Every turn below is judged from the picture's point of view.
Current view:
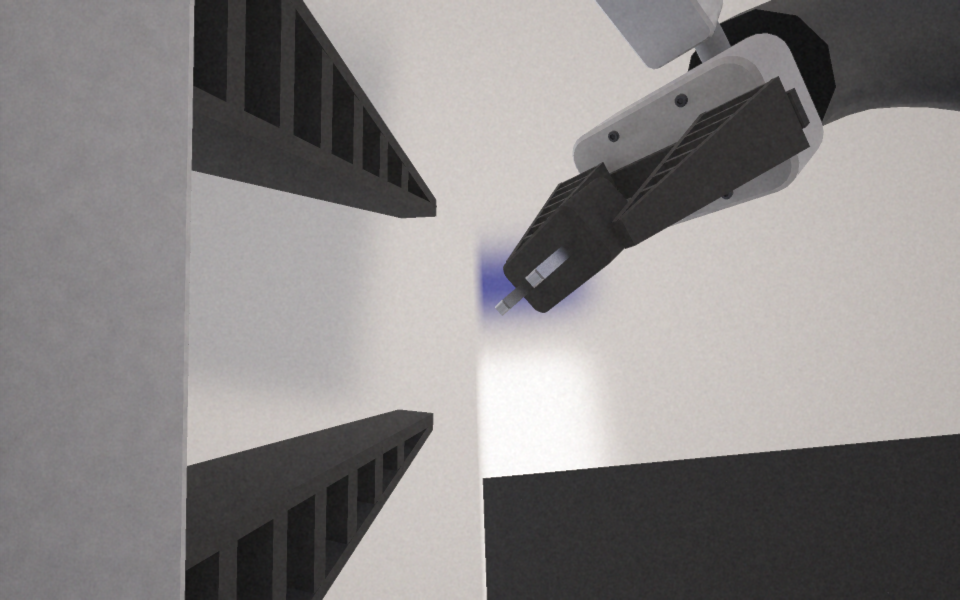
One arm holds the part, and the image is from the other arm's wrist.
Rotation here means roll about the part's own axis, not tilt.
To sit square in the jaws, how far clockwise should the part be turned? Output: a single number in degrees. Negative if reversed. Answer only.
17
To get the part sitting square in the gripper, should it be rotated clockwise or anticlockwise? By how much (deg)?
17° clockwise
